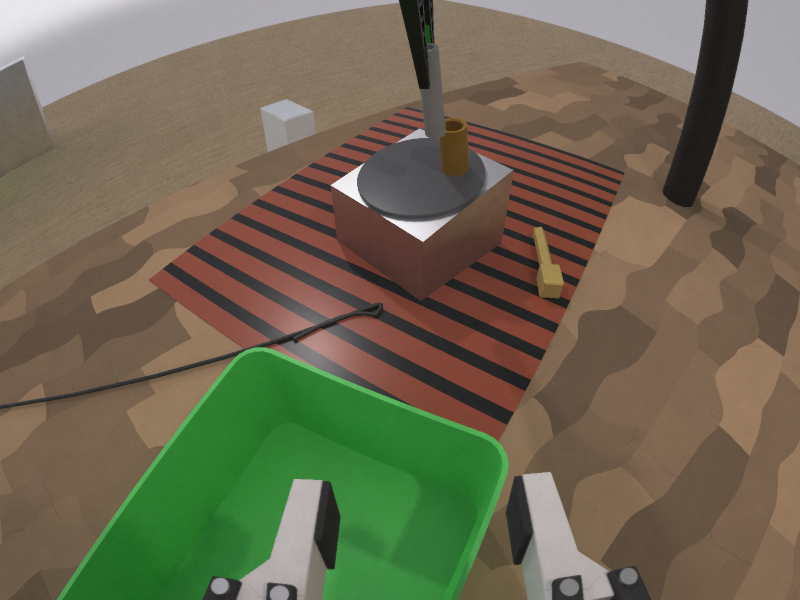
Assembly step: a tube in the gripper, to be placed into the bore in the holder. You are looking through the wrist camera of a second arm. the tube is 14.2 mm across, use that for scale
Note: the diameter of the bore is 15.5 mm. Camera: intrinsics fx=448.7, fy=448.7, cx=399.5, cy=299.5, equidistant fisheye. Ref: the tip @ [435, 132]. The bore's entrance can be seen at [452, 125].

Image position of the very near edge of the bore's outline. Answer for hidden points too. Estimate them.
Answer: [452, 130]
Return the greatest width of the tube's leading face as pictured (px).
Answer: 21
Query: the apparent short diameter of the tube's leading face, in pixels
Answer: 11
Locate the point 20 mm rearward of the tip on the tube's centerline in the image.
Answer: [432, 107]
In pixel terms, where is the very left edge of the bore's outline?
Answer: [441, 125]
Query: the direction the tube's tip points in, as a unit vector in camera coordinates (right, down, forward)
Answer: [0.13, 0.60, 0.79]
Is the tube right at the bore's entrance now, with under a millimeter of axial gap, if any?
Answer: No
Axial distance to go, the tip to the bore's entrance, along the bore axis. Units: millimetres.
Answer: 10.4 mm
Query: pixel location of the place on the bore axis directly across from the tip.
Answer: [451, 113]
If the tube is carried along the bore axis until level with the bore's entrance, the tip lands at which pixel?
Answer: [436, 145]
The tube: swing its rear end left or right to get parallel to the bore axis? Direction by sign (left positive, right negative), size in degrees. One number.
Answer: 0.0
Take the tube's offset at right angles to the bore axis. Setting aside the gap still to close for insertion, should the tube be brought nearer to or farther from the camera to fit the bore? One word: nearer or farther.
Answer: farther
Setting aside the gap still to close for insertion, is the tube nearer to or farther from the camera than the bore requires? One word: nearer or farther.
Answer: nearer
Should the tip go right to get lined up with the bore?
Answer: Yes
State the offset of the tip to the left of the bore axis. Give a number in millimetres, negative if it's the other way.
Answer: 12.3
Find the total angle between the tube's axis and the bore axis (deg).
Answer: 0.0
